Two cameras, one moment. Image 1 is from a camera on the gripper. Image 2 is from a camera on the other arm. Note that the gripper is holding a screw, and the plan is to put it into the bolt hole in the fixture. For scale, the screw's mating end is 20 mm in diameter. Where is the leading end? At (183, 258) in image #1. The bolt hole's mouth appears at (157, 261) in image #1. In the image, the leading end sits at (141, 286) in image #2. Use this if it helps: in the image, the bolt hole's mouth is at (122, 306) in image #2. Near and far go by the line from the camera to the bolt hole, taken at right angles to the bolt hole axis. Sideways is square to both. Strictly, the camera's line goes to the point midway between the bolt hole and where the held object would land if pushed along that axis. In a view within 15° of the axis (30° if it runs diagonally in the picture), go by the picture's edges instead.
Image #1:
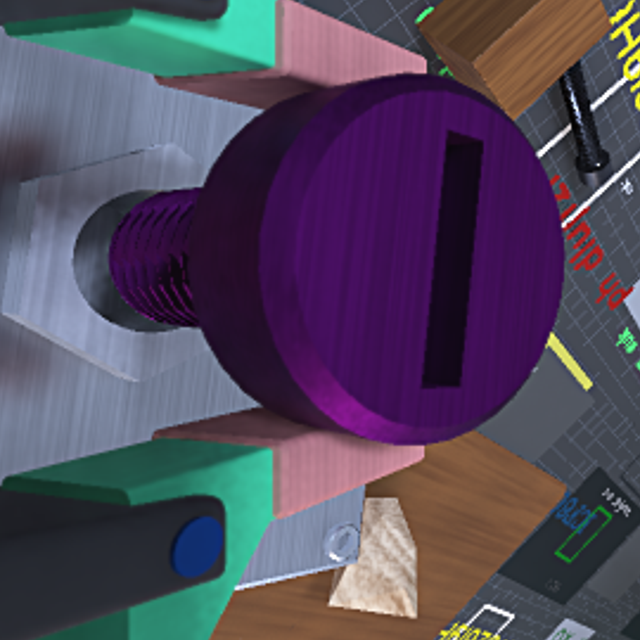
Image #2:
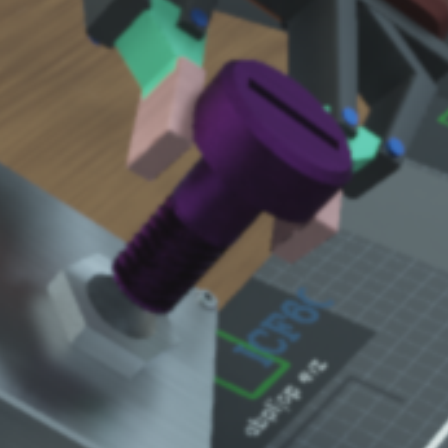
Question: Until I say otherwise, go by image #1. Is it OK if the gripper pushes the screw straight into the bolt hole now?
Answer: Yes. It's lined up and straight, so slide it straight in.
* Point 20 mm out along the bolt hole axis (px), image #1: (225, 261)
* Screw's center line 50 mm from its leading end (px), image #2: (271, 140)
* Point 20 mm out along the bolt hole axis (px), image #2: (169, 252)
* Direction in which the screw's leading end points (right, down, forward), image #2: [-0.55, 0.57, 0.61]
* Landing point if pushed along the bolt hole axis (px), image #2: (123, 306)
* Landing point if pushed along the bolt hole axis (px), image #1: (157, 258)
